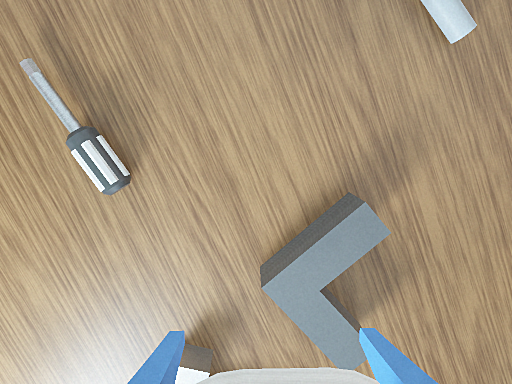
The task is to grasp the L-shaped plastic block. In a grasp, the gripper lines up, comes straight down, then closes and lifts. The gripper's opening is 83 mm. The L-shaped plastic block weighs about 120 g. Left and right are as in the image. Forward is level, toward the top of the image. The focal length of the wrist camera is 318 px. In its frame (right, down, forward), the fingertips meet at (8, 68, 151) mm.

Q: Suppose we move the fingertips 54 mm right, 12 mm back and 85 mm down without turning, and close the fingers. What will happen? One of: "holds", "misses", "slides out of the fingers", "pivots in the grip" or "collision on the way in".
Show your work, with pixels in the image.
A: Open fingertips: (281, 278) and (391, 276)
Their height above the table: 6 mm
Way in: a finger hits the L-shaped plastic block at (277, 300).
Answer: collision on the way in

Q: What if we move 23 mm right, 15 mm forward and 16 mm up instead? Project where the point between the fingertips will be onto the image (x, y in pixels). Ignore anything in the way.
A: (331, 326)

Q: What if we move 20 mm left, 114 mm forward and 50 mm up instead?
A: (212, 51)
